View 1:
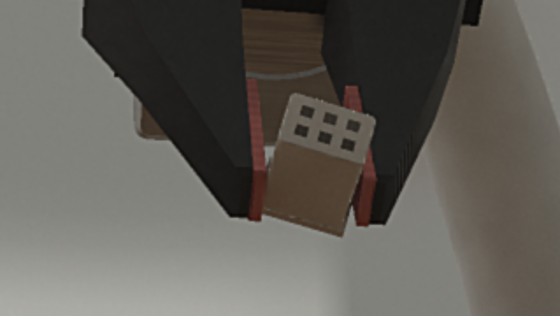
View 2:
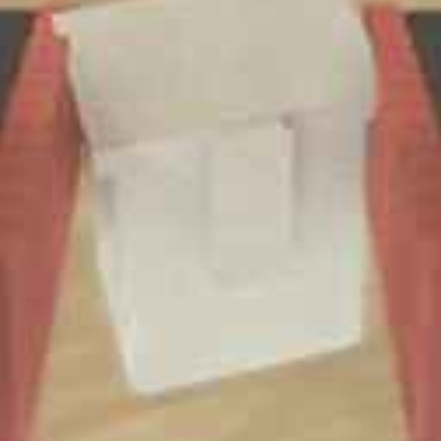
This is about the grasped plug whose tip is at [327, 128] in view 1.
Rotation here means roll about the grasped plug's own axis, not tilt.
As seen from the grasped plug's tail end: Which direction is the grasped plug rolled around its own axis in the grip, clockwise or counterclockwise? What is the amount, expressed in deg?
Counterclockwise, 15.0°

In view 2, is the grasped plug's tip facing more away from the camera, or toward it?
Away

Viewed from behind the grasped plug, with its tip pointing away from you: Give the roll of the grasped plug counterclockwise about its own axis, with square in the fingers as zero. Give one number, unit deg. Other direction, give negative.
15.0

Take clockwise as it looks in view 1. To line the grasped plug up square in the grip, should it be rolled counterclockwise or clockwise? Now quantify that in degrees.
Counterclockwise, 15.0°

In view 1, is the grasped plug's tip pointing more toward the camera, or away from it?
Toward

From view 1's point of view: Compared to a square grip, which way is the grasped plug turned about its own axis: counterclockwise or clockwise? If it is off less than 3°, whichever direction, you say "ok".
Clockwise
